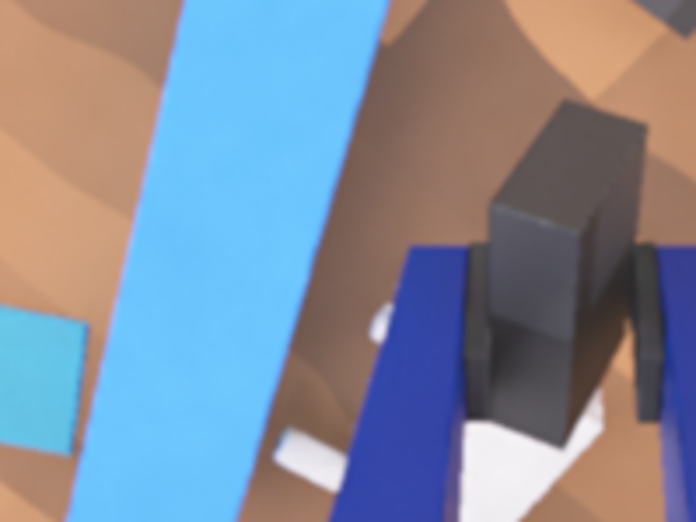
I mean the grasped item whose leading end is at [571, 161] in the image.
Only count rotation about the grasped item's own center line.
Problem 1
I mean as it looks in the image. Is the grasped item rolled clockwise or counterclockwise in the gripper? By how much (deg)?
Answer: clockwise, 23.8 deg
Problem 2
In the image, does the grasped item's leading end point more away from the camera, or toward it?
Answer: toward
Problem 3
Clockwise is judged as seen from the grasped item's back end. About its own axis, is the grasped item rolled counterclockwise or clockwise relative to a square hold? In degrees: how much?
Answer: counterclockwise, 23.8 deg
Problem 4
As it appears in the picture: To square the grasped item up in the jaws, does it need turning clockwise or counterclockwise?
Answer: counterclockwise
